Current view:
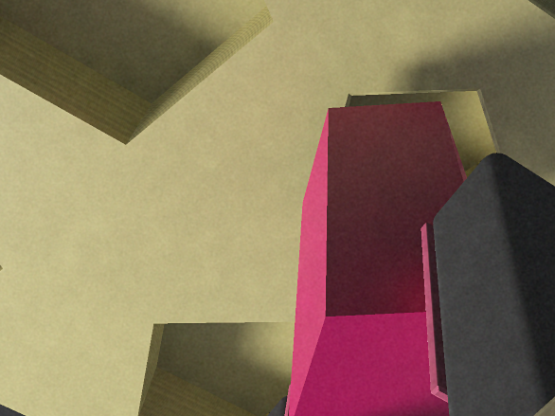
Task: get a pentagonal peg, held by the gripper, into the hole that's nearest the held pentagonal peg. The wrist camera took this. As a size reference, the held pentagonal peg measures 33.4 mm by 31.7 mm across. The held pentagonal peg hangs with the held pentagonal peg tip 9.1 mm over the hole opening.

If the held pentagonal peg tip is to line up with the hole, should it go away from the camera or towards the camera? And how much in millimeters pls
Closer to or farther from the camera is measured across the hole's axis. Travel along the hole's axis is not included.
4.5 mm away
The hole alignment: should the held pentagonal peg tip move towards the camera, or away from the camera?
Away
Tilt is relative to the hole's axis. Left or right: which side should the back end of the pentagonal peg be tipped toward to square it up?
Left
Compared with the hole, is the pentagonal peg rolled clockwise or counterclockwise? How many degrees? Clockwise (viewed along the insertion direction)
0°
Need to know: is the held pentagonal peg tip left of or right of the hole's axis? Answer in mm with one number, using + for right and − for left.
-5.6
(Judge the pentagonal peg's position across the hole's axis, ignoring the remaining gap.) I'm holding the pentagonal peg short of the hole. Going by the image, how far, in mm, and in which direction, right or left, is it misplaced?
5.6 mm, left
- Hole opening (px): (414, 171)
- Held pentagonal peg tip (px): (386, 173)
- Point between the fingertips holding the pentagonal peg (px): (412, 342)
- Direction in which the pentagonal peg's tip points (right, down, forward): [0.01, -0.54, 0.84]
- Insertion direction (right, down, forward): [0.07, -0.54, 0.84]
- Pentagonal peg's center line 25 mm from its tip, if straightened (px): (385, 243)
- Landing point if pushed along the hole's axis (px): (386, 152)
